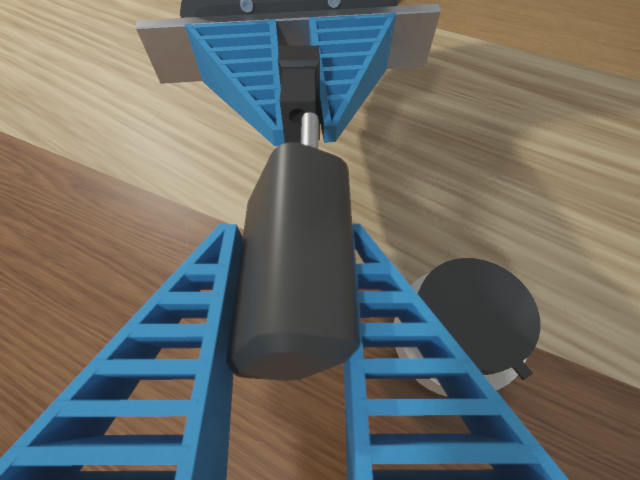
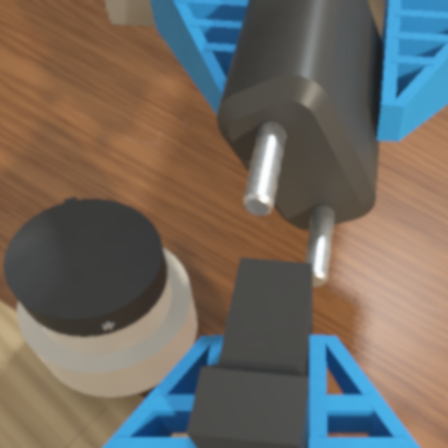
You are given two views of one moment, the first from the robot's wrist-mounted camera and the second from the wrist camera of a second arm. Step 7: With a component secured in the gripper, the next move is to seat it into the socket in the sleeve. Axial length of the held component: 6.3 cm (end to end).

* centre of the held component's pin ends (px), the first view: (296, 142)
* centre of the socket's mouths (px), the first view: (299, 141)
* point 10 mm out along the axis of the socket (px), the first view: (298, 163)
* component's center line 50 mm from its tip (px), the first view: (289, 306)
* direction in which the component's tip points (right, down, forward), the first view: [0.00, -0.85, 0.52]
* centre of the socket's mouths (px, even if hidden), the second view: (282, 313)
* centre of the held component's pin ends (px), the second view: (288, 247)
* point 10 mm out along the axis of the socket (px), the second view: (290, 264)
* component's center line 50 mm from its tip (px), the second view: (319, 51)
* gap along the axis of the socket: 8.2 mm
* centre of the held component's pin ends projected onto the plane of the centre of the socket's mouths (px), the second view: (281, 290)
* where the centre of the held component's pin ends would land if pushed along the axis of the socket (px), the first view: (297, 123)
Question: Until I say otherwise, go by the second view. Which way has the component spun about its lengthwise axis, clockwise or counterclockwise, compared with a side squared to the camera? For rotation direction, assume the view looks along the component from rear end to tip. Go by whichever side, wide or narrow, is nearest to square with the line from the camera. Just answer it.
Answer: clockwise
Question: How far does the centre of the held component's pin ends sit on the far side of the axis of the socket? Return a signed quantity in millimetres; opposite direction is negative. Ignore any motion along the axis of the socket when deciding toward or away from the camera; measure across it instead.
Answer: -6.7
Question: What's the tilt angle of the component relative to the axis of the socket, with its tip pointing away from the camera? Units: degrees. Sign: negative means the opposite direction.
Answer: 0
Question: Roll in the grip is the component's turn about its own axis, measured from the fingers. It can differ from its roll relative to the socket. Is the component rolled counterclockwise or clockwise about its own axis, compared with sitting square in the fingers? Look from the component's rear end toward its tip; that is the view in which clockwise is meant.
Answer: clockwise
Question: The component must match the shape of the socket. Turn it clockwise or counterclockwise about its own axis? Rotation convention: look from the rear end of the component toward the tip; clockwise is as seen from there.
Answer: counterclockwise
